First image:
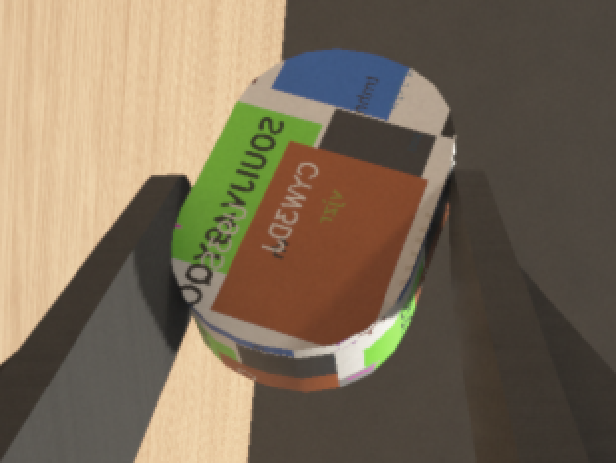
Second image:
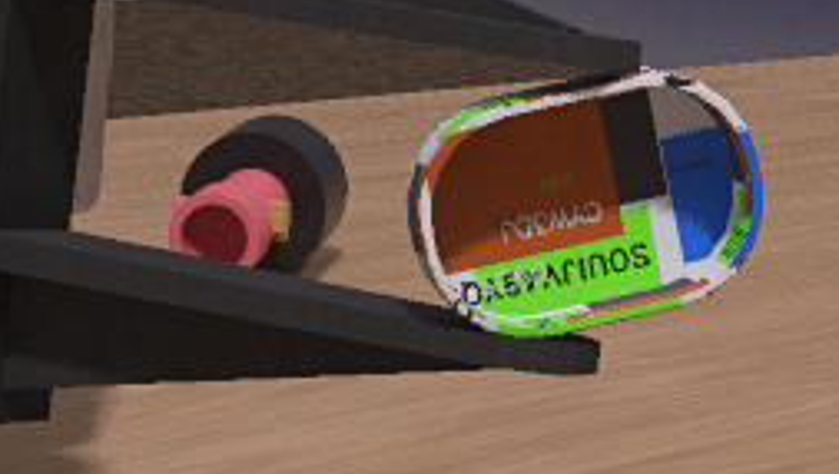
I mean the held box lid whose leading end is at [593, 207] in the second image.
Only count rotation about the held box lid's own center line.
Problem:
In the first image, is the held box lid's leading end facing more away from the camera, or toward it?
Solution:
away

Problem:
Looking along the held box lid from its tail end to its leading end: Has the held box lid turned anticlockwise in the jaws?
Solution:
no
